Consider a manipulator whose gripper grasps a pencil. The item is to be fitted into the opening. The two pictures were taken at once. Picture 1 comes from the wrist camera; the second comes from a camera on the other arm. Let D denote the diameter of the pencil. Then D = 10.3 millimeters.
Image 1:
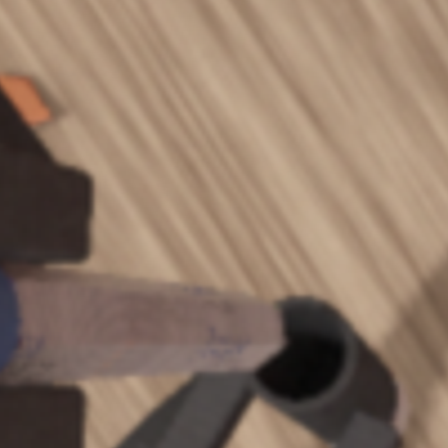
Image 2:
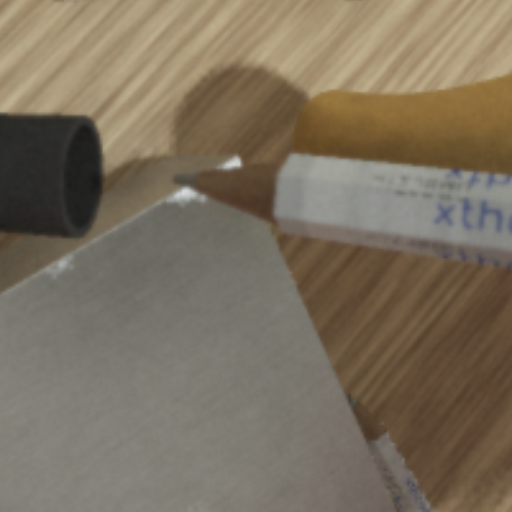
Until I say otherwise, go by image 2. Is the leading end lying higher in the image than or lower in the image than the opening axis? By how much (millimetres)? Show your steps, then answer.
Leading end at (173, 178), opening at (83, 177)
Gap along the axis ≈ 13.2 mm
Pushed straight in, it lands at (84, 173)
Its miss has a component of 3.3 px up in the image
Scale that way ≈ 6.87 px/mm
Offset = 3.3 / 6.87 = 0.5 mm
Final answer: higher, 0.5 mm
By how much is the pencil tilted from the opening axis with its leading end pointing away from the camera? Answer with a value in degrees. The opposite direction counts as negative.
10
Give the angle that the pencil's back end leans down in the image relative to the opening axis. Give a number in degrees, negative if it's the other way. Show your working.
Leading end at (173, 178)
30 mm back along its center line: (404, 208)
If it were straight, that would be at (410, 191)
The difference has a component of 16.7 px down in the image
At about 8.22 px/mm, that's 16.7 / 8.22 = 2.0 mm
Its back end leans asin(2.0 / 30) = 4° that way, so its leading end points up in the image
Final answer: 4
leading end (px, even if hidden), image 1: (277, 331)
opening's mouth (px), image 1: (297, 353)
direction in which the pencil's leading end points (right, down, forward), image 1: [0.30, -0.01, 0.95]
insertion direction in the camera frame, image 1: [0.28, 0.18, 0.94]
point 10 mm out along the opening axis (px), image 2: (149, 180)
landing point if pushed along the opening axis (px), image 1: (297, 348)
